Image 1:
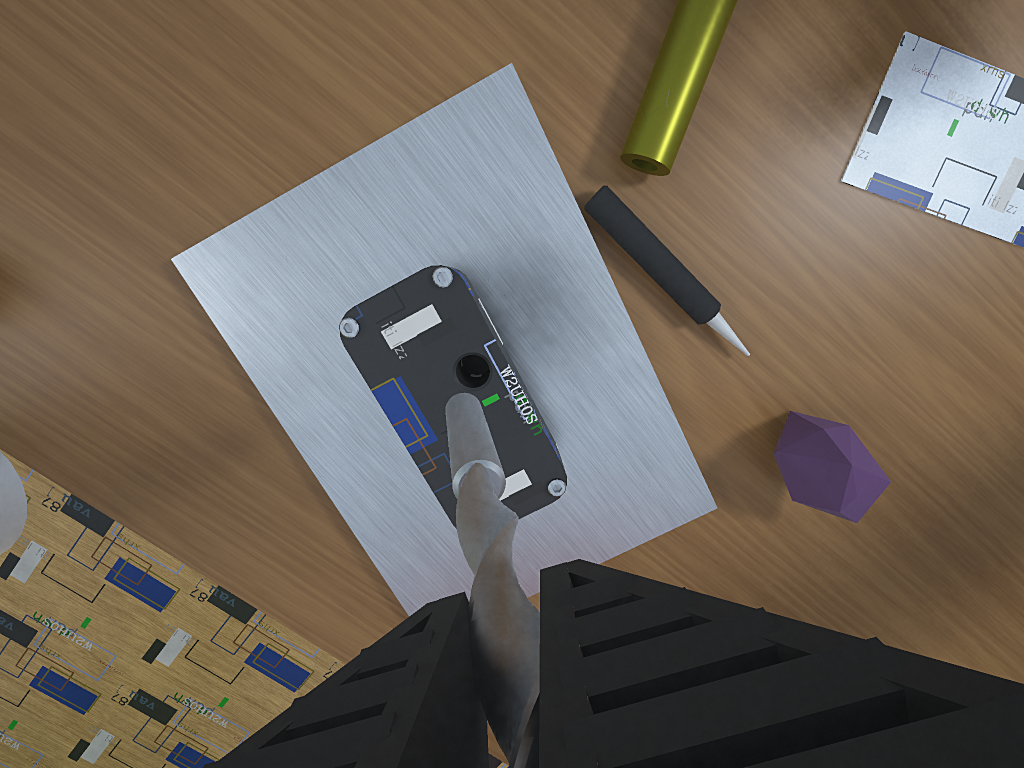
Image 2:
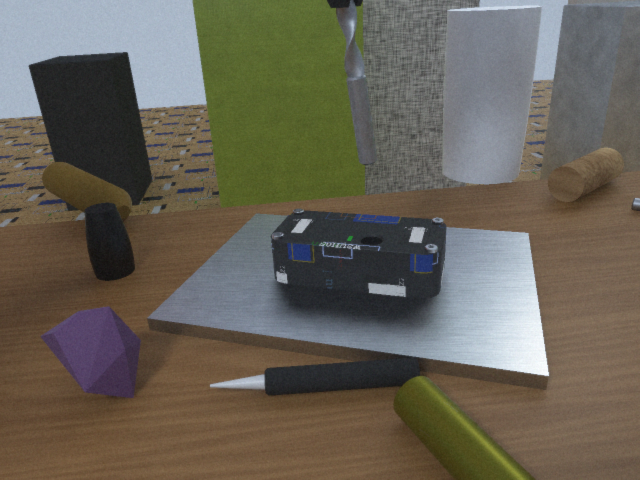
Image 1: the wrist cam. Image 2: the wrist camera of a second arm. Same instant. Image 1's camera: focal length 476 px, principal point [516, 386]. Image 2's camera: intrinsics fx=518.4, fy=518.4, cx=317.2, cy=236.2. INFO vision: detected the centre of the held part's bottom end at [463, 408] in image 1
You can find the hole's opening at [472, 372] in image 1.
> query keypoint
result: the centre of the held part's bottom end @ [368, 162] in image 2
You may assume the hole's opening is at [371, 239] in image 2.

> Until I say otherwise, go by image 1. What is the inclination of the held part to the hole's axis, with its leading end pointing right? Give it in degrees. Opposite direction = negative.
-8.5

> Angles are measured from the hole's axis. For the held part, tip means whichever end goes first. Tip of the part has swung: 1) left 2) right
1

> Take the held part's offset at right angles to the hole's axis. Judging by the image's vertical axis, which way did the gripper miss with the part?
Down

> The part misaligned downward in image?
Yes

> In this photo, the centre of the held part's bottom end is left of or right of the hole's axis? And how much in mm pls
0 mm

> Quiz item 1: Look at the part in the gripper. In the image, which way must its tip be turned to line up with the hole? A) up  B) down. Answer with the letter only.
B
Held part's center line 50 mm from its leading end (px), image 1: [483, 504]
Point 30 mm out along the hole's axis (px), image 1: [465, 392]
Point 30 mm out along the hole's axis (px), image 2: [371, 187]
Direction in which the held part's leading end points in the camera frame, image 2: [0.18, 0.86, 0.48]
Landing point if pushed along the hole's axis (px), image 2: [369, 239]
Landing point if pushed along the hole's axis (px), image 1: [474, 375]

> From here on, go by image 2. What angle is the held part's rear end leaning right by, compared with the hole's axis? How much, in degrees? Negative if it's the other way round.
-7.3

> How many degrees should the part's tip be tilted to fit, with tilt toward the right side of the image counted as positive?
-7.3°
